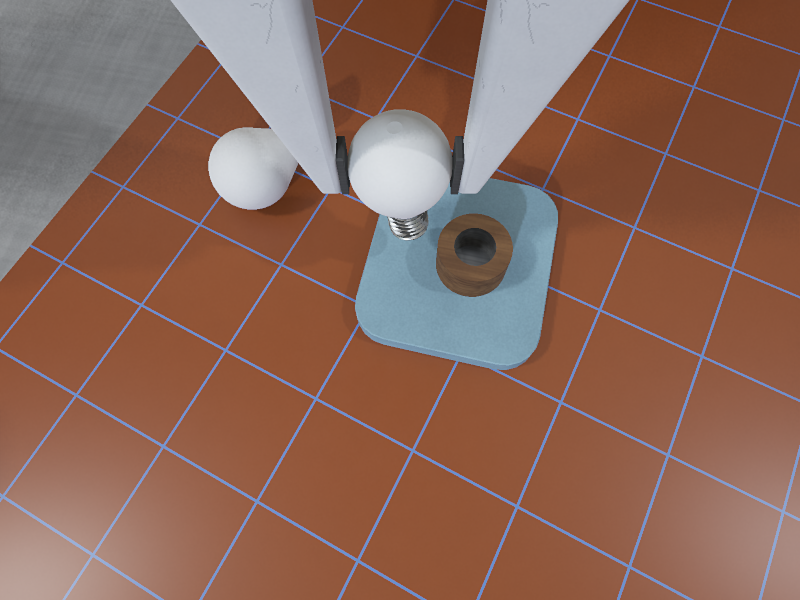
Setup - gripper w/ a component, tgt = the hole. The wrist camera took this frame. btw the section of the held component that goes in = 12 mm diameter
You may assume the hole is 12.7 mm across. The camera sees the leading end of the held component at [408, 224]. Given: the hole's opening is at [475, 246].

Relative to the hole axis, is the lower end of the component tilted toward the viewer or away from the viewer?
Toward
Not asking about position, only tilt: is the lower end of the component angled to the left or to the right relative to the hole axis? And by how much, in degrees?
Right, 5.2°
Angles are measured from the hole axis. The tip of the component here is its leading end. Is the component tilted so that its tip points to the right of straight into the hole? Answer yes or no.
yes
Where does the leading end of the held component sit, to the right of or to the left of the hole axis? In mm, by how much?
Left, 20.5 mm
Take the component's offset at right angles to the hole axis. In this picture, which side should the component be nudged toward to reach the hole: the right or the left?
It should be nudged toward the right.
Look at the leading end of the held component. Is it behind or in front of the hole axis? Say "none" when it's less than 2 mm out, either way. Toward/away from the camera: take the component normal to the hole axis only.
Behind
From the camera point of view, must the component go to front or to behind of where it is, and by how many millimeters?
To front, 3.3 mm
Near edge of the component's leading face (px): [406, 241]
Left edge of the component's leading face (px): [390, 223]
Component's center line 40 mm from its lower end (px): [394, 130]
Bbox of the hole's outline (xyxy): [454, 227, 496, 265]
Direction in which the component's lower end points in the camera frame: [0.10, 0.43, 0.90]
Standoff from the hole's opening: 3.2 mm
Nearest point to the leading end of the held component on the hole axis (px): [476, 241]
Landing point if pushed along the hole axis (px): [409, 229]
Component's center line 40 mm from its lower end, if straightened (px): [408, 142]
